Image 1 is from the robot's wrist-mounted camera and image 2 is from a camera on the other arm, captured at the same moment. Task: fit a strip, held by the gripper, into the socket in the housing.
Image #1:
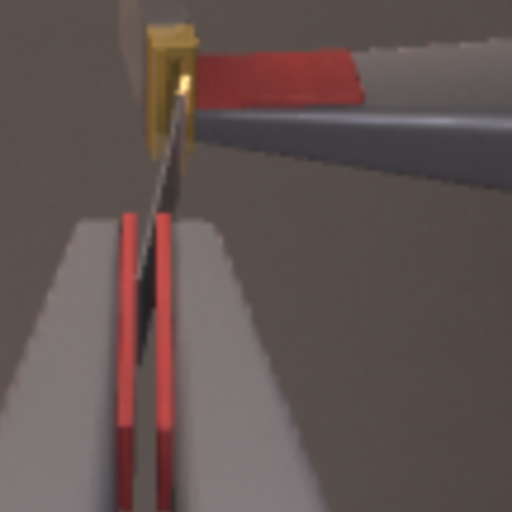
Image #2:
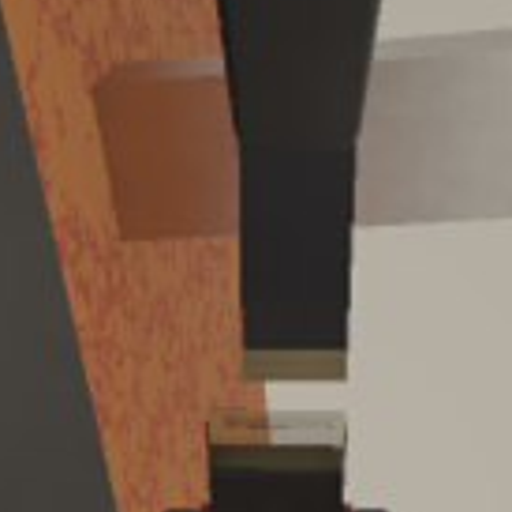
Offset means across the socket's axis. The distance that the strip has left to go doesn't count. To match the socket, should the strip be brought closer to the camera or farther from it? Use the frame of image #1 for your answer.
Farther
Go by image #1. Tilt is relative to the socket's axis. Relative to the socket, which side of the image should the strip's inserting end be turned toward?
Left
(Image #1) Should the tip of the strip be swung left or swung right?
It should be swung left.
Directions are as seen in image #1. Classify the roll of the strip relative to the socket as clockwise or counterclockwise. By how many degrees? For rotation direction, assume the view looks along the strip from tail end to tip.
0°
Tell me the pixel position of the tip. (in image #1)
(184, 118)
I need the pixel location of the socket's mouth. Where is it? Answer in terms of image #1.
(174, 104)
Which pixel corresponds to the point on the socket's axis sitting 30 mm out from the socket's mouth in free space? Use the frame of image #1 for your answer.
(219, 247)
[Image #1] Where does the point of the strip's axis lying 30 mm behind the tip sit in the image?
(150, 270)
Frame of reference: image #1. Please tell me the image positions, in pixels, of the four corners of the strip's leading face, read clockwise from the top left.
(182, 75), (189, 75), (186, 160), (180, 159)
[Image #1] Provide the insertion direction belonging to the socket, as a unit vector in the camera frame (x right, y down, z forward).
[-0.14, -0.67, 0.73]
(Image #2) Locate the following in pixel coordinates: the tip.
(294, 380)
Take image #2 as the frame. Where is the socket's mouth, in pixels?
(276, 422)
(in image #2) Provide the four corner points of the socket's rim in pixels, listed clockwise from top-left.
(223, 418), (329, 419), (329, 426), (222, 426)
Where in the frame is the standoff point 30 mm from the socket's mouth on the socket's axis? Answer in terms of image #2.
(276, 199)
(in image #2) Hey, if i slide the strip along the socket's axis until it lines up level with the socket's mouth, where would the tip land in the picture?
(293, 423)
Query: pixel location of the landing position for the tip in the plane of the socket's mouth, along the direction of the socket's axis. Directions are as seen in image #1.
(175, 90)
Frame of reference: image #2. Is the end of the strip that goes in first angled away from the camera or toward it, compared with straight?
toward
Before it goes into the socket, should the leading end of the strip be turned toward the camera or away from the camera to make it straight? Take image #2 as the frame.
away
